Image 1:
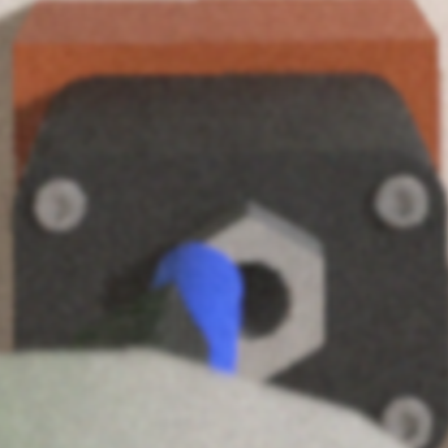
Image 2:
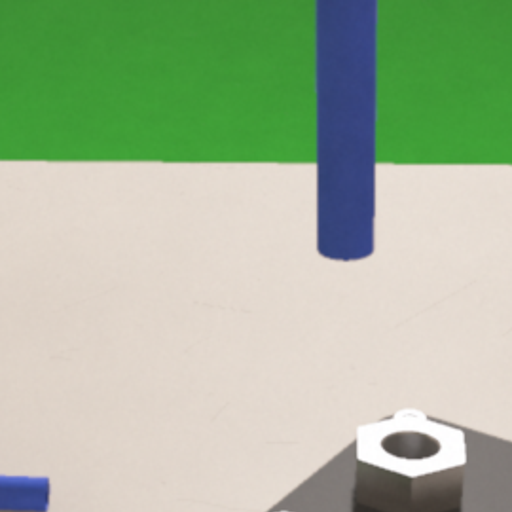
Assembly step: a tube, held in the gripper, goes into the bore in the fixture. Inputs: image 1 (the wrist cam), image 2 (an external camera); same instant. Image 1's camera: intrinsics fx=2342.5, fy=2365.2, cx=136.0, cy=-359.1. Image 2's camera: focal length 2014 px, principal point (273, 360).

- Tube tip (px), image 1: (197, 288)
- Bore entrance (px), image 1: (250, 301)
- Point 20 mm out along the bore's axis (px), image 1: (253, 354)
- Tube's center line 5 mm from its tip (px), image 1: (195, 300)
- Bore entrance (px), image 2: (410, 445)
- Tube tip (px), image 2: (345, 249)
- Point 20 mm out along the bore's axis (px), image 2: (418, 325)
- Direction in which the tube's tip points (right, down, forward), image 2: [0.01, 0.89, 0.46]
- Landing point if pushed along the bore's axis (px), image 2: (337, 441)
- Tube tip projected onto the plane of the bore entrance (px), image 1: (198, 212)

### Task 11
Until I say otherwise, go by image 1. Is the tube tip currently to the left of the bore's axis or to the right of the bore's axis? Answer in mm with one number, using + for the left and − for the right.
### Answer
5.6

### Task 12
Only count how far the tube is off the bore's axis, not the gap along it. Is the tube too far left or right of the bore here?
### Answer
left

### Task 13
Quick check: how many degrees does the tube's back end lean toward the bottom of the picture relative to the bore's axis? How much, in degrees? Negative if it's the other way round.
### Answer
-2

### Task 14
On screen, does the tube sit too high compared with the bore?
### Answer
Yes
